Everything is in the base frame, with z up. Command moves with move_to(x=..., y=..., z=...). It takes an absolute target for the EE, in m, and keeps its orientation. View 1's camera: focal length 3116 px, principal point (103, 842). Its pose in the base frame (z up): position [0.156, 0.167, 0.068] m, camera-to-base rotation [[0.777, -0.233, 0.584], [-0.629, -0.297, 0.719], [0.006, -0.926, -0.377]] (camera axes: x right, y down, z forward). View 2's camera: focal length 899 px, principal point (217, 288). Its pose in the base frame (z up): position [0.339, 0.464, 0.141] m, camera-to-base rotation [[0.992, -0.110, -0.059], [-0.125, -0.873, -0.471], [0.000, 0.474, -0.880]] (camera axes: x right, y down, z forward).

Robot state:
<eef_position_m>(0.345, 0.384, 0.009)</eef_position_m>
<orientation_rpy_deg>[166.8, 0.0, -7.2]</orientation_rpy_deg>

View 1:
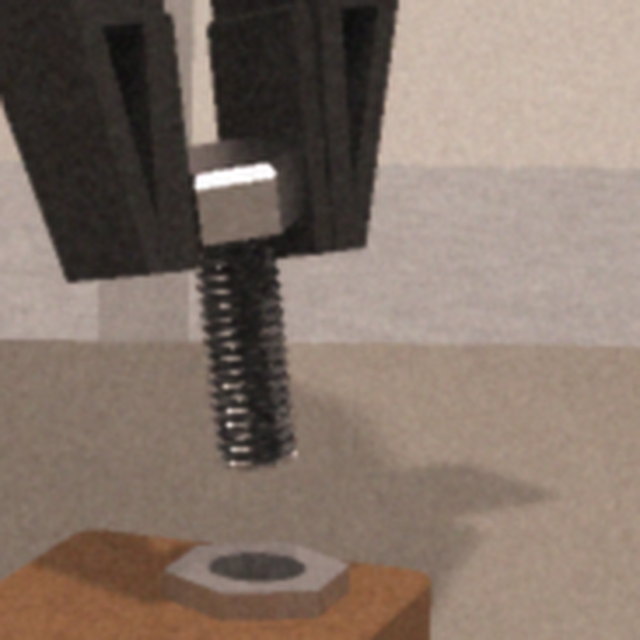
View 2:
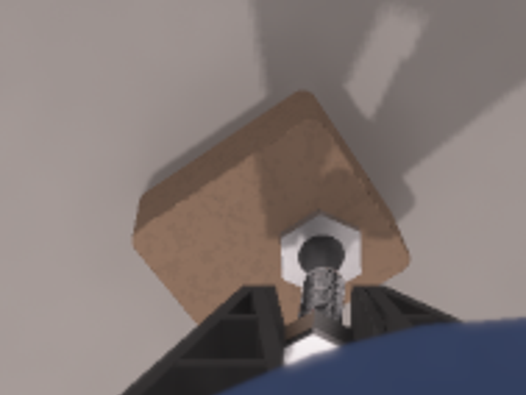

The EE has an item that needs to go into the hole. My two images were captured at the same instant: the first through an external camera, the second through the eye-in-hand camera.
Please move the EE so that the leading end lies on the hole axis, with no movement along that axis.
move_to(x=0.346, y=0.384, z=0.009)
